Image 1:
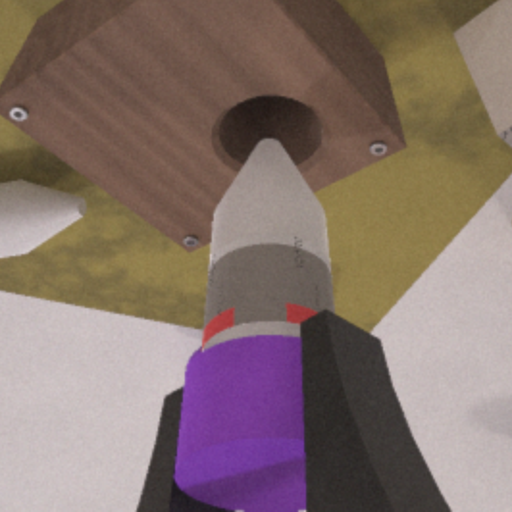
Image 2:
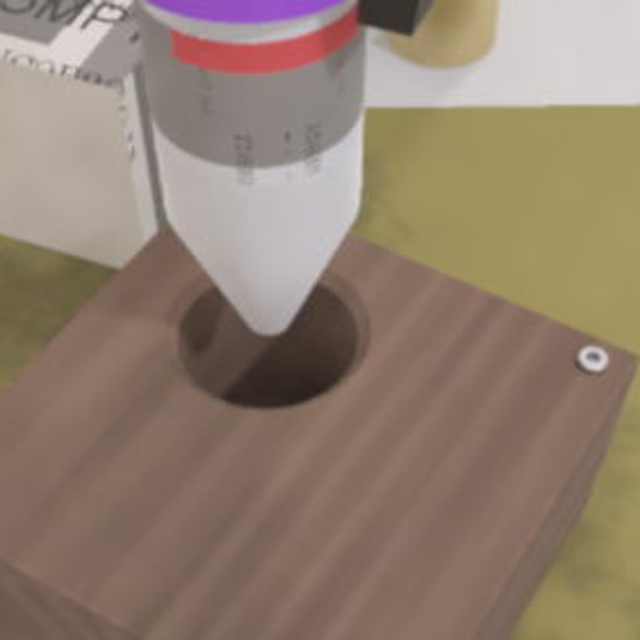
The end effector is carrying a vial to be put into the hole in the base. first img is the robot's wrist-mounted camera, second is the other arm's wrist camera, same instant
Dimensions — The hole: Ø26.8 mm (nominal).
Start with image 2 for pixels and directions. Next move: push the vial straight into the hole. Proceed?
Yes. It's lined up and straight, so push it straight in.
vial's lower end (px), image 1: [269, 147]
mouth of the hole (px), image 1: [270, 139]
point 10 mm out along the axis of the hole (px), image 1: [271, 169]
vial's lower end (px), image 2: [268, 318]
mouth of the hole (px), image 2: [267, 329]
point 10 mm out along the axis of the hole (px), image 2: [264, 279]
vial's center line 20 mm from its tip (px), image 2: [263, 210]
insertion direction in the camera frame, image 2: [0.00, 0.53, 0.85]
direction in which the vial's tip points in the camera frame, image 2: [0.00, 0.53, 0.85]
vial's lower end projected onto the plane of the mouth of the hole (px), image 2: [269, 330]
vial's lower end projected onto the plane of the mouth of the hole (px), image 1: [269, 140]
